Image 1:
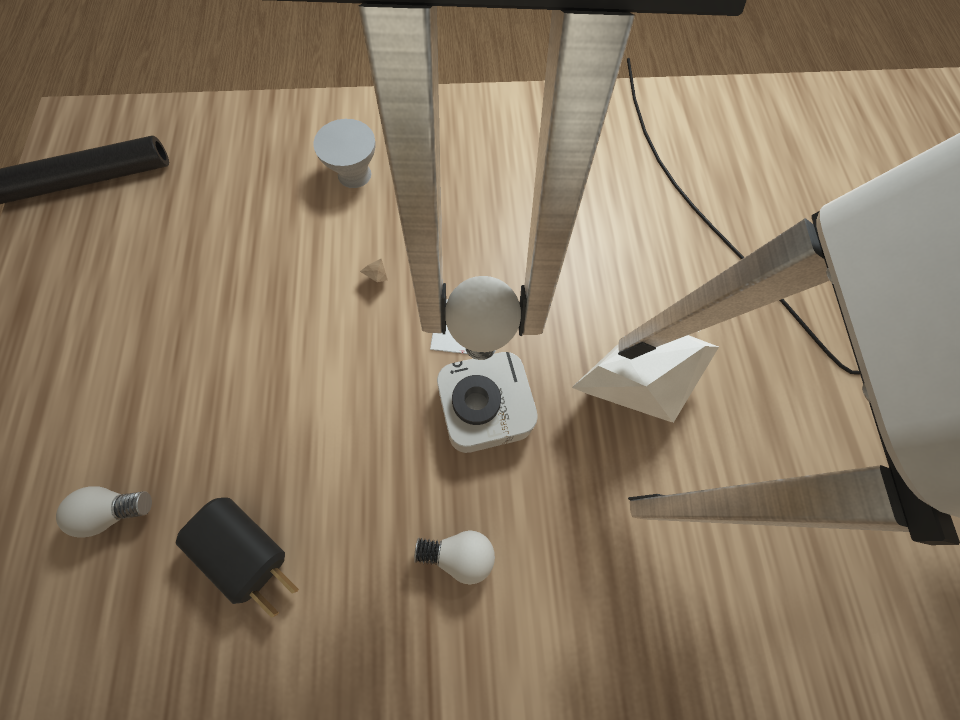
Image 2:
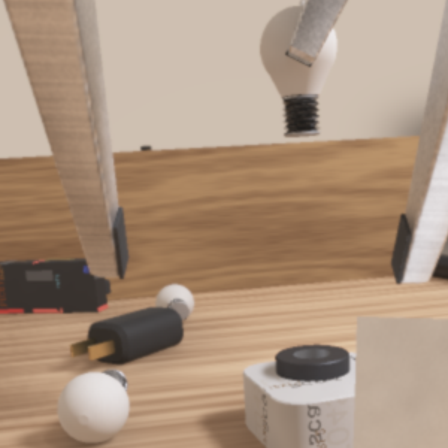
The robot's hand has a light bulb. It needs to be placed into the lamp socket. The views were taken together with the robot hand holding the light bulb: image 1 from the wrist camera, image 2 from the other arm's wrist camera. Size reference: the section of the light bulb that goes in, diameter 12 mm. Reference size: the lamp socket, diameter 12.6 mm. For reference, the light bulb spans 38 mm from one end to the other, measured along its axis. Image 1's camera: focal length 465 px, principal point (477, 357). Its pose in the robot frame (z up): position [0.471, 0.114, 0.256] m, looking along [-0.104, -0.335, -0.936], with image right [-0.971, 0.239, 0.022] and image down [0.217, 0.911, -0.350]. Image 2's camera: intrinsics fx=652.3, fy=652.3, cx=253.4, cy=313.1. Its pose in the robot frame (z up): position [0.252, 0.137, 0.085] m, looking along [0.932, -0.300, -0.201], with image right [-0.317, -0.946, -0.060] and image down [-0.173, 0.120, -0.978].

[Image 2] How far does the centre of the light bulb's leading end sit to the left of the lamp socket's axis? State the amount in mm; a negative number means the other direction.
0
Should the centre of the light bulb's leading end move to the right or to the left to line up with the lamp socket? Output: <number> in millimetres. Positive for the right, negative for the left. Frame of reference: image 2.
0
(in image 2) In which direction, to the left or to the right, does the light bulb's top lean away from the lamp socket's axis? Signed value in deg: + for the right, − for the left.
0
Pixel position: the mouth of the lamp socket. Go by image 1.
(476, 398)
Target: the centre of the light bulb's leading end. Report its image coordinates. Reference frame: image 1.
(480, 345)
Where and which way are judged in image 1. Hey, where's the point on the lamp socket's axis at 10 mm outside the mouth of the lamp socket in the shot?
(476, 392)
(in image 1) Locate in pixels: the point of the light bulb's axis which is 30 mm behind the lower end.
(483, 309)
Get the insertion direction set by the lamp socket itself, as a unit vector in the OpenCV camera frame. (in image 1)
[-0.02, 0.35, 0.94]
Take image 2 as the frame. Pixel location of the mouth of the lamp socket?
(312, 353)
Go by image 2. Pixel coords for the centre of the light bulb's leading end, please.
(302, 135)
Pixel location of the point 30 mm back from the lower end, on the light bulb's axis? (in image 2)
(297, 35)
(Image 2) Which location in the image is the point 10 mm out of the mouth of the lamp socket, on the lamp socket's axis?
(310, 325)
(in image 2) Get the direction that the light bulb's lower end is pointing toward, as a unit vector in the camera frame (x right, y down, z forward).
[0.06, 0.98, 0.20]
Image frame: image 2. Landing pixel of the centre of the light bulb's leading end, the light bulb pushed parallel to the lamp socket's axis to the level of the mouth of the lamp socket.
(311, 353)
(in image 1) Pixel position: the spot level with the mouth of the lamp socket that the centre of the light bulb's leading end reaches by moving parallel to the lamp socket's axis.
(476, 398)
